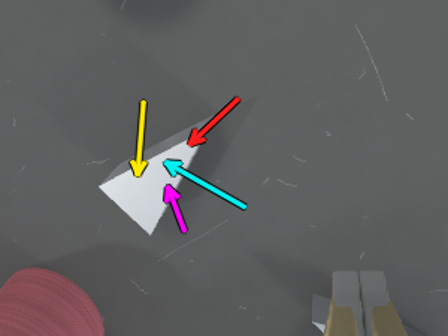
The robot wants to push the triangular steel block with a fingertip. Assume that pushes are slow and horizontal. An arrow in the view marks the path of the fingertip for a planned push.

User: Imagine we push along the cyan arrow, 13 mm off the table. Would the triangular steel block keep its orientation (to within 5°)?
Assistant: No.

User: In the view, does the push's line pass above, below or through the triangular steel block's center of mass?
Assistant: Above it

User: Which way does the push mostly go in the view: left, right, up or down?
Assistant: left
